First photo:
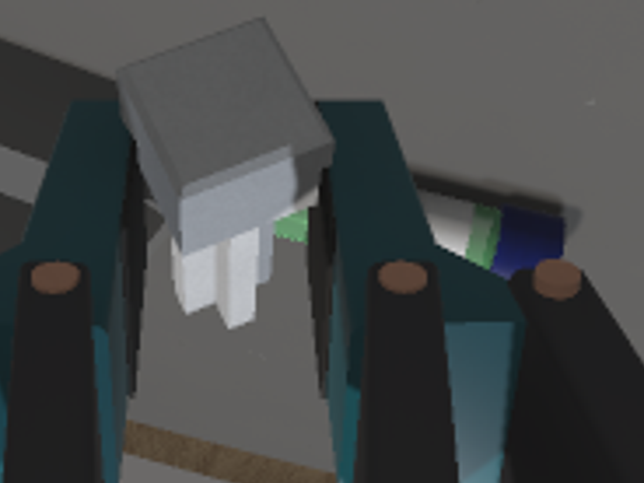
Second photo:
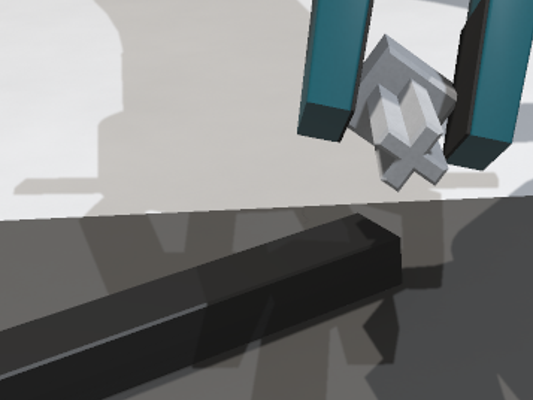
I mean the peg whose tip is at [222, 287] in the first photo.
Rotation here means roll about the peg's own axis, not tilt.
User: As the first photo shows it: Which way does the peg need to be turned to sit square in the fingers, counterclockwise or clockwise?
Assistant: Clockwise

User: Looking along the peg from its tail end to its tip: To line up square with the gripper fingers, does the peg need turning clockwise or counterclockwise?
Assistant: Clockwise

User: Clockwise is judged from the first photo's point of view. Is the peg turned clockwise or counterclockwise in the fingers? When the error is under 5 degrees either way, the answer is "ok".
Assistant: Counterclockwise

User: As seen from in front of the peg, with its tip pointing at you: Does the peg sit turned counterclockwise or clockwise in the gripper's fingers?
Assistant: Clockwise

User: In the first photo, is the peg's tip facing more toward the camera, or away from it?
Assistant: Away
